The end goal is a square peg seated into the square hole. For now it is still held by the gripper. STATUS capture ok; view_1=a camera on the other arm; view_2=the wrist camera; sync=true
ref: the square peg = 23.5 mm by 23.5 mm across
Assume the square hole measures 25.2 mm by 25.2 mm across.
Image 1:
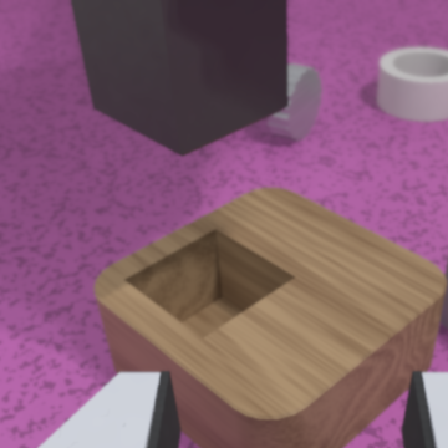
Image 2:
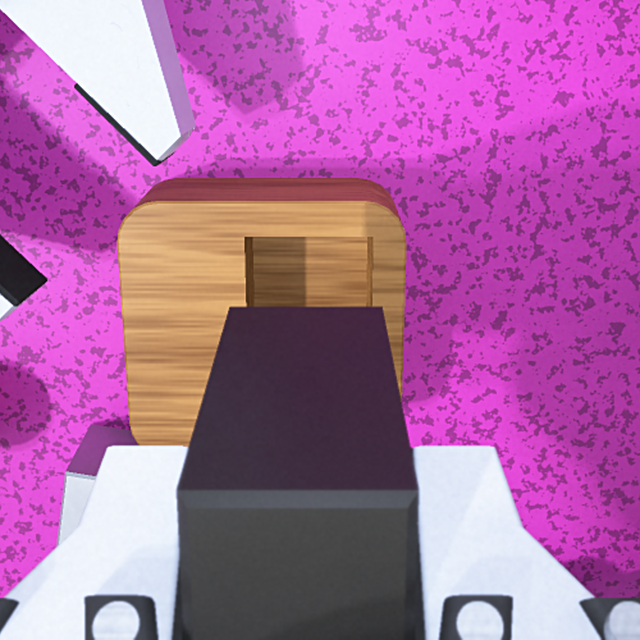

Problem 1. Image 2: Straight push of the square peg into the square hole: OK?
Yes. It's lined up and straight, so push it straight in.

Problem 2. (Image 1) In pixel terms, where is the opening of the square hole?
(209, 278)

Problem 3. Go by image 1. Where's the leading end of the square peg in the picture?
(191, 113)

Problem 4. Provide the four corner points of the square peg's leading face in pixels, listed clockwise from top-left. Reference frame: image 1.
(104, 114), (199, 78), (278, 112), (182, 156)

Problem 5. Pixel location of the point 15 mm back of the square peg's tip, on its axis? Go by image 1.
(181, 24)

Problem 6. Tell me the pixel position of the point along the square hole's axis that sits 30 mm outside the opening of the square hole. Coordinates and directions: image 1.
(195, 147)

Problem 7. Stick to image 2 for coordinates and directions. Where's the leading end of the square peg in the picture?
(306, 373)

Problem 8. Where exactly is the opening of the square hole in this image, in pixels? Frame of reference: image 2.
(309, 297)

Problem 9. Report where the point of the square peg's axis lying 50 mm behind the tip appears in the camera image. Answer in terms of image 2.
(299, 573)

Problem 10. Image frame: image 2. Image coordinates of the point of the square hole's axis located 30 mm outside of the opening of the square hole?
(306, 357)

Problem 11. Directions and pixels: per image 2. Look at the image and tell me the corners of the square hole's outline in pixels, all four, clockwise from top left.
(244, 236), (373, 236), (371, 356), (247, 356)

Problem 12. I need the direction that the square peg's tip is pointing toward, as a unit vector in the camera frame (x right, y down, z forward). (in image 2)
[0.00, -0.29, 0.96]

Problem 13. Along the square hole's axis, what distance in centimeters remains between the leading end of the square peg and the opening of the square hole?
3.63 cm

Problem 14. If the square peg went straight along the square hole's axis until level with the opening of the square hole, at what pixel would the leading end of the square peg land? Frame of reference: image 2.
(309, 297)

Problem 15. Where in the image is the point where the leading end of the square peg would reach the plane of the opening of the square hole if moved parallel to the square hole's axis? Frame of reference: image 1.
(209, 278)
